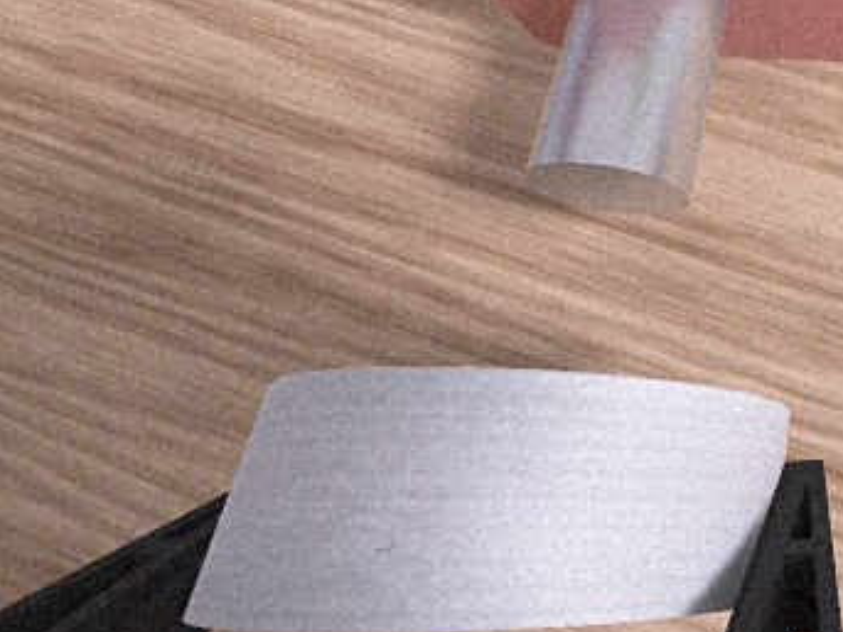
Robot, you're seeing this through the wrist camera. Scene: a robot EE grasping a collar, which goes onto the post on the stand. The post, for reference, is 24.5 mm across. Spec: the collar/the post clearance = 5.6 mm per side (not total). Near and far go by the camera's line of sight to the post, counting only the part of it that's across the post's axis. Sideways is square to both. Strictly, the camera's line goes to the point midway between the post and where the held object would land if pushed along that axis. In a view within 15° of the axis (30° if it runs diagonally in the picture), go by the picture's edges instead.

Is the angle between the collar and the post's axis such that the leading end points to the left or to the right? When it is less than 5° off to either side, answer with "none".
none
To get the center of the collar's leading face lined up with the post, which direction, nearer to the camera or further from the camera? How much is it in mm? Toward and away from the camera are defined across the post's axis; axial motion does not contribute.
further, 20.0 mm
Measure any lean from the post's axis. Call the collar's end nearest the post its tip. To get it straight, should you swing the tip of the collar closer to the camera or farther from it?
closer
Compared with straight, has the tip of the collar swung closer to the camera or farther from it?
farther
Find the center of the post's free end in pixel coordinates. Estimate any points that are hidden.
(609,191)
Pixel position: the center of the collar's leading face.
(557,403)
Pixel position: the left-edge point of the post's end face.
(524,176)
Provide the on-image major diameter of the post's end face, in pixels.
167 px
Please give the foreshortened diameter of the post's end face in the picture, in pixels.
46 px
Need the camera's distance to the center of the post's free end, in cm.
14.4 cm
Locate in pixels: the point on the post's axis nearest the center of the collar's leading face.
(555,414)
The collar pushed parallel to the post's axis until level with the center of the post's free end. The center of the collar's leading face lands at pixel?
(619,149)
